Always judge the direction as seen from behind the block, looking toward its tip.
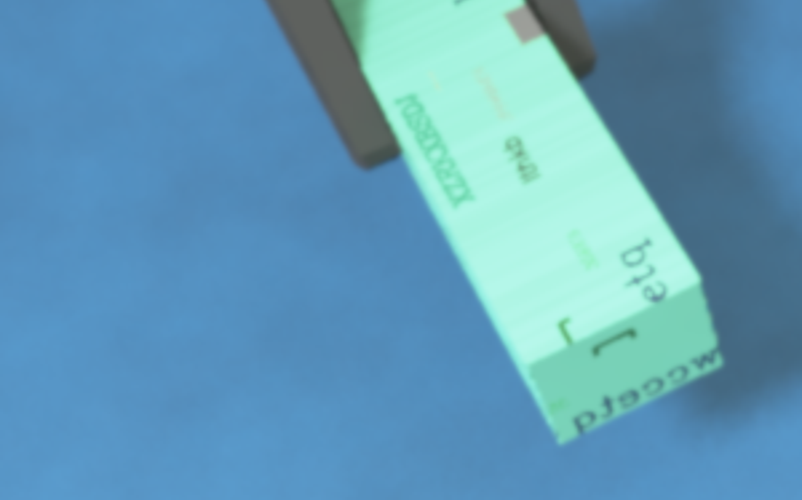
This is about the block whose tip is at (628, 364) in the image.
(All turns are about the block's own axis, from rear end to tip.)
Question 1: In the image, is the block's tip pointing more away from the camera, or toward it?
toward
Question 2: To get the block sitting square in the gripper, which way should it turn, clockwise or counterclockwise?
counterclockwise
